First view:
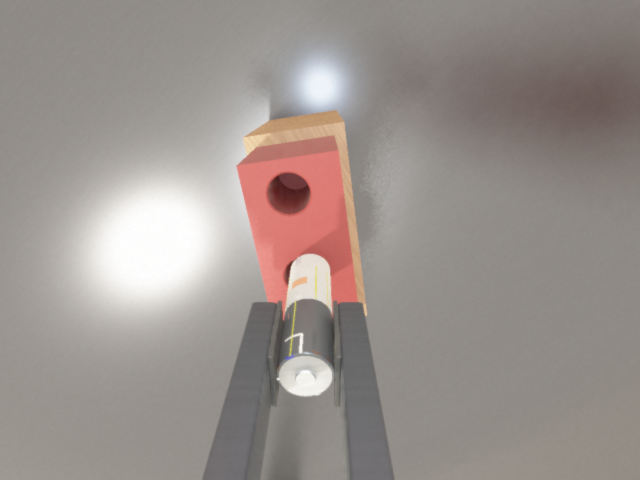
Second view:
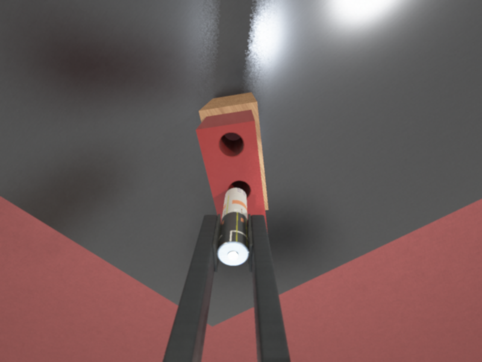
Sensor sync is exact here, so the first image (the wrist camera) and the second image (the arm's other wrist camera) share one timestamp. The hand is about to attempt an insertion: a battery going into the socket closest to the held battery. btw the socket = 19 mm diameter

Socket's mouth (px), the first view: (304, 276)
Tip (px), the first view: (310, 270)
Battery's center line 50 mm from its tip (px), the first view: (307, 343)
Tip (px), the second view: (235, 197)
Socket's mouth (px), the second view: (239, 190)
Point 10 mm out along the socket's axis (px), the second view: (239, 197)
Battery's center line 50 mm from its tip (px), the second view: (233, 236)
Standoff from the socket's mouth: 0.003 m
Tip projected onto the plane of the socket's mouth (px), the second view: (235, 195)
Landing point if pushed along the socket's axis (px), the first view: (310, 268)
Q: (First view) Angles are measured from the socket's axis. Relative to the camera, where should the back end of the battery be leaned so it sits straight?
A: Toward the camera
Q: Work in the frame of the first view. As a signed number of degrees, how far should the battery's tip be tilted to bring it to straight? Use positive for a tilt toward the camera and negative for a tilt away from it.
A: -3°
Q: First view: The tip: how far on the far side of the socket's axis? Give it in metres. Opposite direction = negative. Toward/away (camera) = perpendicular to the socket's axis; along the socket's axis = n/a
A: -0.005
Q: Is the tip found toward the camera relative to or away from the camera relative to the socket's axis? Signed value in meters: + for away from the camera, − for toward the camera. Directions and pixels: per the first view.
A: -0.005
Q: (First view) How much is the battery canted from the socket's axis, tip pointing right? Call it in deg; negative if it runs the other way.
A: 0
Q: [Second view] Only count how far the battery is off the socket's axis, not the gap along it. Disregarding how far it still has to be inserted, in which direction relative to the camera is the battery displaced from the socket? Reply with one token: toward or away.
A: away
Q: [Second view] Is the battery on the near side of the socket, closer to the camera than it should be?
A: No
